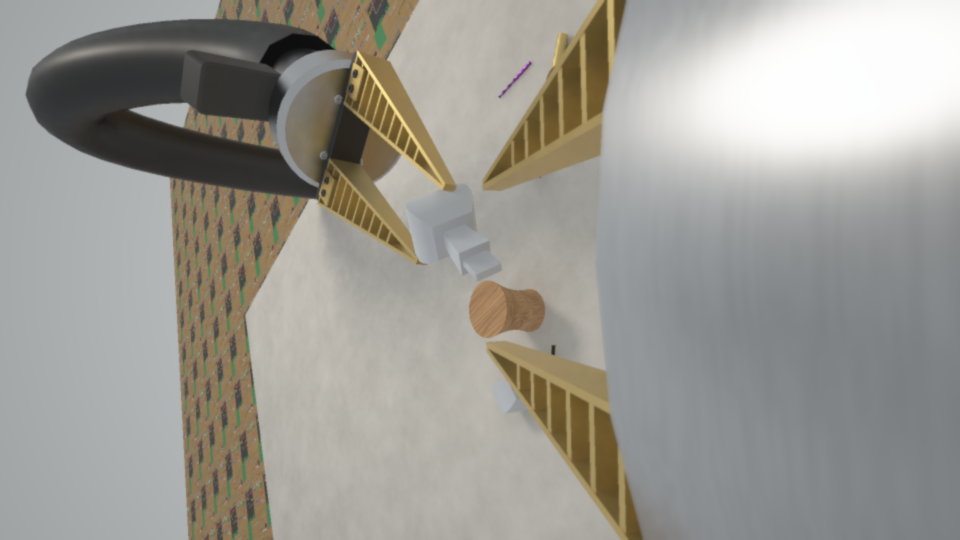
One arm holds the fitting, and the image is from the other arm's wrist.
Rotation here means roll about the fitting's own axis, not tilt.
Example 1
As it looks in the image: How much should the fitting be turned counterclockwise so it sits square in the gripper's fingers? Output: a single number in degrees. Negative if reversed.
-31
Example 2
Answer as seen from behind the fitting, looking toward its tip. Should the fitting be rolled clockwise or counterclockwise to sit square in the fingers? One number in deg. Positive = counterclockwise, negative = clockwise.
31
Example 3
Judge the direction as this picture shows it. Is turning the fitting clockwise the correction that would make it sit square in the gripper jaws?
Yes
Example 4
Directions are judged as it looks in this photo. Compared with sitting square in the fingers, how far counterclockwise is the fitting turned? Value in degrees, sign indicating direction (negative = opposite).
31
